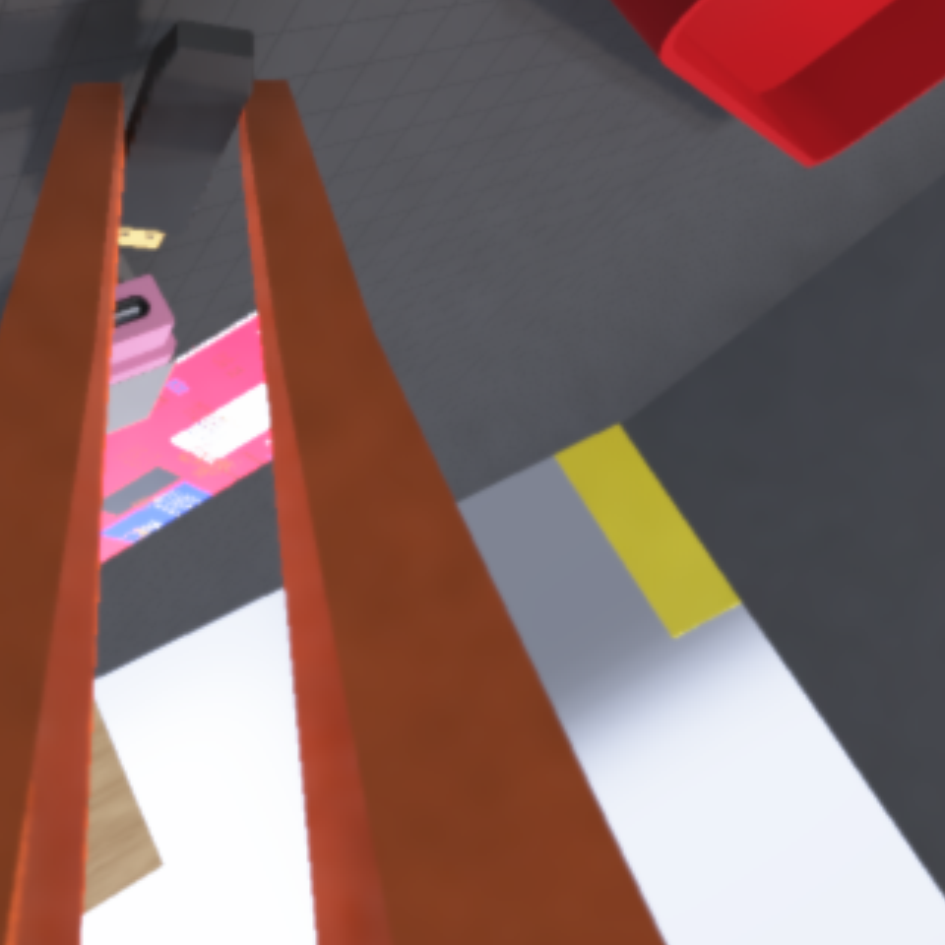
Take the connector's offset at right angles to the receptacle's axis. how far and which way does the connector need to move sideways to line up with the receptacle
2.6 mm right

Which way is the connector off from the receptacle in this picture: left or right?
left

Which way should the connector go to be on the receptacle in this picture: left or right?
right

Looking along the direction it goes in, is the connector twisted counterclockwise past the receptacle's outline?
No.

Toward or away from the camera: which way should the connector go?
Away from the camera

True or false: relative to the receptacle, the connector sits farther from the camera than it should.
False

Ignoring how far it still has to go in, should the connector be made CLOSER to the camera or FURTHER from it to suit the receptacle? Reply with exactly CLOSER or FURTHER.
FURTHER
